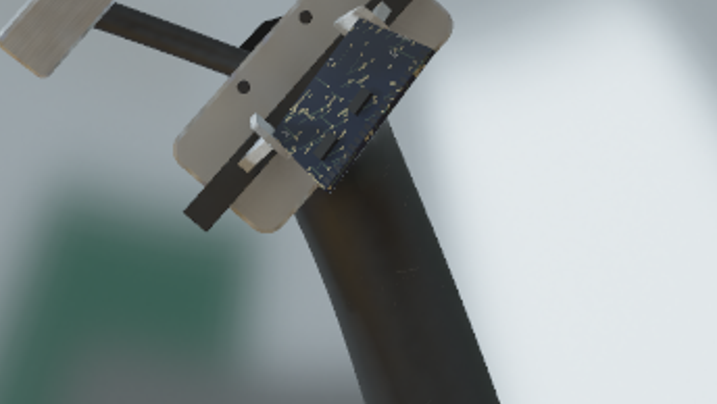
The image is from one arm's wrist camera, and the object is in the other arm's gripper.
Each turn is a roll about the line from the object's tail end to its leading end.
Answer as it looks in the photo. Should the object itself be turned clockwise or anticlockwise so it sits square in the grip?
Clockwise

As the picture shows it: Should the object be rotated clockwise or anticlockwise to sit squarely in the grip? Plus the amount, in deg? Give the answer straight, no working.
5 degrees clockwise

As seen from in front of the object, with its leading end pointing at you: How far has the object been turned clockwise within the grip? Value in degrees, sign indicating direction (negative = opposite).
-5

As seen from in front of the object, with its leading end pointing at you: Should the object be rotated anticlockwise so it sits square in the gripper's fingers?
No
